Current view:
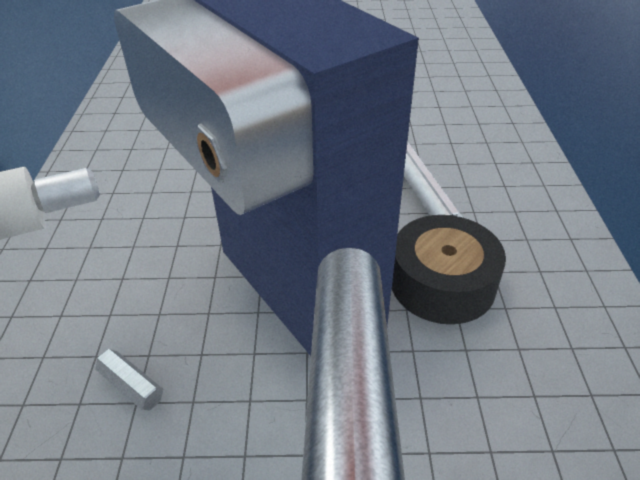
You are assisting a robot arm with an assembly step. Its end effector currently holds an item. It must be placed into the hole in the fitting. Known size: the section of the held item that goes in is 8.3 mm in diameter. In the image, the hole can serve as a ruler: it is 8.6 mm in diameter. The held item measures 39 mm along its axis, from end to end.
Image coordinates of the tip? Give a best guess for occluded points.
(96, 183)

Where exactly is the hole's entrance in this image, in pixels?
(208, 155)

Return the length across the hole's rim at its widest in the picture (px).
32 px

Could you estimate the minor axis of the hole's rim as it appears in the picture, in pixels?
10 px

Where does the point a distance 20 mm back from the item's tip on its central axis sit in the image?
(7, 204)

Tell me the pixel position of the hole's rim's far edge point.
(204, 156)

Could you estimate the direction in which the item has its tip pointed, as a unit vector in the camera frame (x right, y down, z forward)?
[0.90, -0.28, 0.32]

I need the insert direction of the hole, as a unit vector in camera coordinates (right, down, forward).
[0.81, -0.41, 0.41]

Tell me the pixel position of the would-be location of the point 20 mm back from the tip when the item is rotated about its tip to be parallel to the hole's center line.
(10, 214)

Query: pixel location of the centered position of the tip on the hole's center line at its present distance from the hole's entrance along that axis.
(101, 195)

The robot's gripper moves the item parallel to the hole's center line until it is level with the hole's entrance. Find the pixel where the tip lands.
(206, 142)

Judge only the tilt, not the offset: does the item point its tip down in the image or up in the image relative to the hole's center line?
Down

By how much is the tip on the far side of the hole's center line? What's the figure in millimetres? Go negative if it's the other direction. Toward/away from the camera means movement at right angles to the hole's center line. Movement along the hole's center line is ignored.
-2.3

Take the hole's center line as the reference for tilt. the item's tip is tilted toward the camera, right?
yes

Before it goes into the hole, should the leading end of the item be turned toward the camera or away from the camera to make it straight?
away
